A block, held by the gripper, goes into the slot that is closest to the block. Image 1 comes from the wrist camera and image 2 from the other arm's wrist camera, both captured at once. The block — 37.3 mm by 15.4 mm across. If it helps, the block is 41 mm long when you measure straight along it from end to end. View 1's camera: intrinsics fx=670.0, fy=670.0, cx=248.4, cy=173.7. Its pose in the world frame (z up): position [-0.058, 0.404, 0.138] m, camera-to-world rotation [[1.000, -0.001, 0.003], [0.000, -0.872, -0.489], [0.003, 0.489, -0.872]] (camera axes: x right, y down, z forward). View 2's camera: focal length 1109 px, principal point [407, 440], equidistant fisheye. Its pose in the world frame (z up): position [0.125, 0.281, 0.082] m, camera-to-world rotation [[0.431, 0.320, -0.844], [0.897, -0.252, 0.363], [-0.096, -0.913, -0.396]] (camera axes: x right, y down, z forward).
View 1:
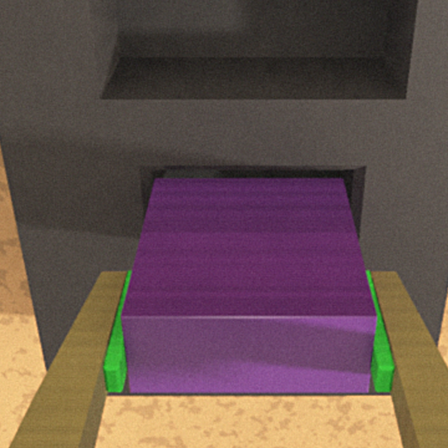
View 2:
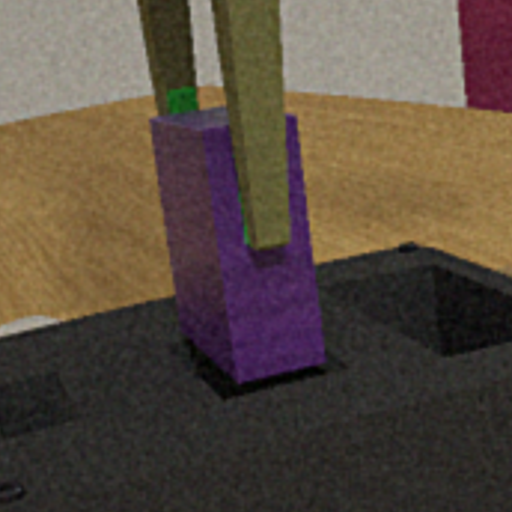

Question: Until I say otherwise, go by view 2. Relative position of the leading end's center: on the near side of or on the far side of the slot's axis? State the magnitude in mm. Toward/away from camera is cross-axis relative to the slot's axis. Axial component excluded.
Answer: 1 mm to the far side

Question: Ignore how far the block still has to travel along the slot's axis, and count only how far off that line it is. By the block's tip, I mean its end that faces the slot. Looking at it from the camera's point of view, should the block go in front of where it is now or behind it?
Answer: front

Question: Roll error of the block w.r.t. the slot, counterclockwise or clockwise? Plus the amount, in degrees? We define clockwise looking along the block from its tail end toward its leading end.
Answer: 0 deg
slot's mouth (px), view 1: [252, 214]
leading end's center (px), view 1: [248, 210]
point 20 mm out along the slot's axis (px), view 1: [253, 275]
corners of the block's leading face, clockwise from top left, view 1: [155, 178], [342, 178], [337, 242], [160, 242]
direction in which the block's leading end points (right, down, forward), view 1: [0.00, -0.48, 0.88]
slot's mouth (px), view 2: [243, 349]
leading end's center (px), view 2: [248, 345]
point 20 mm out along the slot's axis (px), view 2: [227, 240]
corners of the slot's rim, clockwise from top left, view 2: [165, 334], [258, 313], [335, 367], [226, 395]
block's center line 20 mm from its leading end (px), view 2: [232, 237]
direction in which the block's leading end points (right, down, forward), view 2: [0.09, 0.92, 0.39]
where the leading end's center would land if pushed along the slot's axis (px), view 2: [248, 347]
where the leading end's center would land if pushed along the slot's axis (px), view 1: [248, 210]

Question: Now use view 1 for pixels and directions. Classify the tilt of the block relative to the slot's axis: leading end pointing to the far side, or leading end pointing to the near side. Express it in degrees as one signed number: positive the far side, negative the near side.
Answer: 0

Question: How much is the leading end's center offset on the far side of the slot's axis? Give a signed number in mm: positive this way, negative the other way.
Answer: -1

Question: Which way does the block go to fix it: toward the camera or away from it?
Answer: Away from the camera, 1 mm.
